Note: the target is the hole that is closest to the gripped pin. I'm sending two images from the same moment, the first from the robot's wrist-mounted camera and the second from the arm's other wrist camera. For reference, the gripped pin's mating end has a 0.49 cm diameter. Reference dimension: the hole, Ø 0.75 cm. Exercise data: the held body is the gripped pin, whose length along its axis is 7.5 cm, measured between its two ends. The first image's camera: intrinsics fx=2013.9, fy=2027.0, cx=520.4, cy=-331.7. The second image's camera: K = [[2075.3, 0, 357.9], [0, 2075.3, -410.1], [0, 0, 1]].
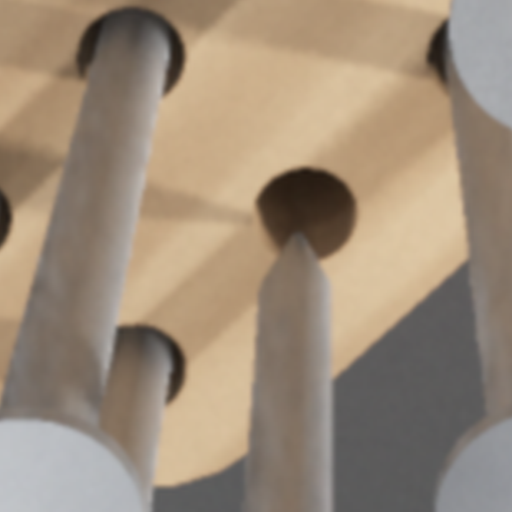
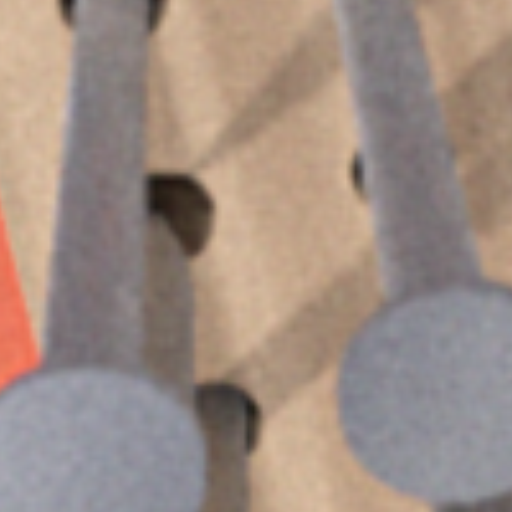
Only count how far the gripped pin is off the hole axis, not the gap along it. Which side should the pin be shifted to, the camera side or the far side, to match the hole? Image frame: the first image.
The camera side, 1 mm.
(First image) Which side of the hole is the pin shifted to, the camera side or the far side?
The far side, 1 mm.
